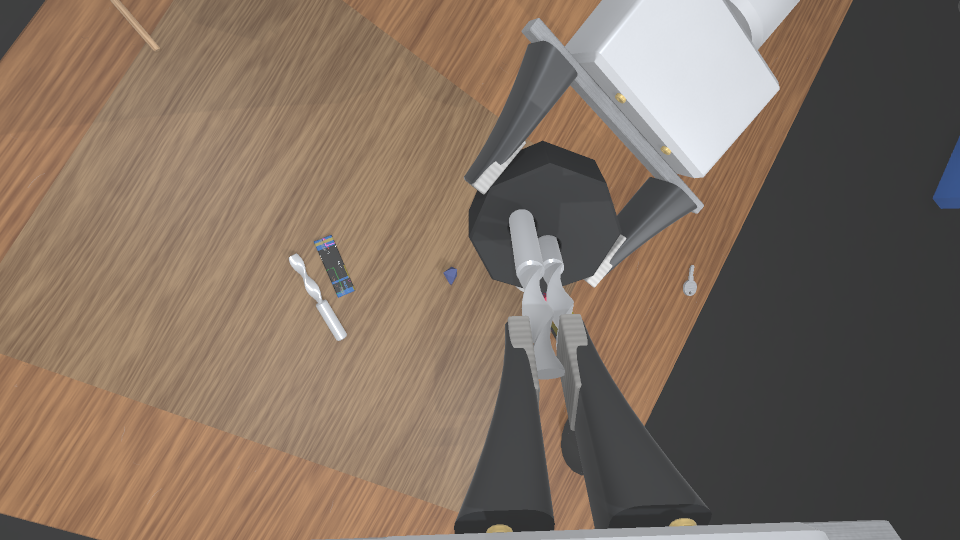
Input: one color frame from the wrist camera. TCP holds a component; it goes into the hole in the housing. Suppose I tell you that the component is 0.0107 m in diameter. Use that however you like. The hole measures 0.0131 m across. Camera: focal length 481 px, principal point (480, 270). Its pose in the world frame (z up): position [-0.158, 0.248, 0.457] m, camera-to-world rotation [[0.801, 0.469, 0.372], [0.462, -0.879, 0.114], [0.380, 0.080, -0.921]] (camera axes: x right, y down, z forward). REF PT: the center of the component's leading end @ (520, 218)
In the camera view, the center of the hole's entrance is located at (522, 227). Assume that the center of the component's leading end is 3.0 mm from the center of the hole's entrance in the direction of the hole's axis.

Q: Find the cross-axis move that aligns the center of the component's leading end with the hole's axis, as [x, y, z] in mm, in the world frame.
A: [4.9, -3.3, -2.5]
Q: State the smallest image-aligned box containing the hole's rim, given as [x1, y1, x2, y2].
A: [508, 214, 537, 239]
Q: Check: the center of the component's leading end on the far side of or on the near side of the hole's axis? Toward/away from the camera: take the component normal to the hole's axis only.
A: Near side
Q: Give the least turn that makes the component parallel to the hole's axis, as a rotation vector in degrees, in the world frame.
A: [-1, -1, 0]
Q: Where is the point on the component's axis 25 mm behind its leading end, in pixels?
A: (526, 251)
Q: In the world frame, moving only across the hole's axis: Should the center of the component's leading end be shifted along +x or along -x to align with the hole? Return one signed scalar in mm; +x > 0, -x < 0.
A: 4.9
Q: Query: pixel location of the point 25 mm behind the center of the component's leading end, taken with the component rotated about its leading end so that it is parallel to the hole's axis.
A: (526, 250)
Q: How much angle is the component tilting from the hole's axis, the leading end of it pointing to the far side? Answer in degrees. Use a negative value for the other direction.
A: -1
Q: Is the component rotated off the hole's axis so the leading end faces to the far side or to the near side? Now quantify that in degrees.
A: Near side, 1°
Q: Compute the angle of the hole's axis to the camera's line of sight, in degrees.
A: 32°
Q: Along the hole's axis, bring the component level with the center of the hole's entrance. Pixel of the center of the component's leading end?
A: (520, 215)
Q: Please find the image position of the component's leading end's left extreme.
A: (511, 220)
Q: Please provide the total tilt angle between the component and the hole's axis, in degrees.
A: 1°
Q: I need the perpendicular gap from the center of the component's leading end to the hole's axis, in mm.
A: 6.4 mm
